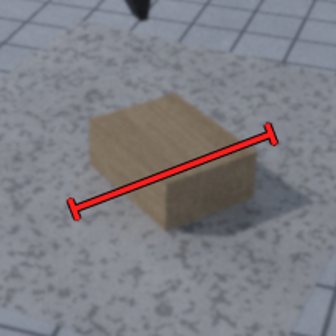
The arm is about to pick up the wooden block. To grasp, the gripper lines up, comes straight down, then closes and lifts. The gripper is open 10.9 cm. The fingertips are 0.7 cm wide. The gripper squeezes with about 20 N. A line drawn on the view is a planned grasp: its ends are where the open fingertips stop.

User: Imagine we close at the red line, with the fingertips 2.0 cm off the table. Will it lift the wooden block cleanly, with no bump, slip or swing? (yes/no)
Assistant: yes
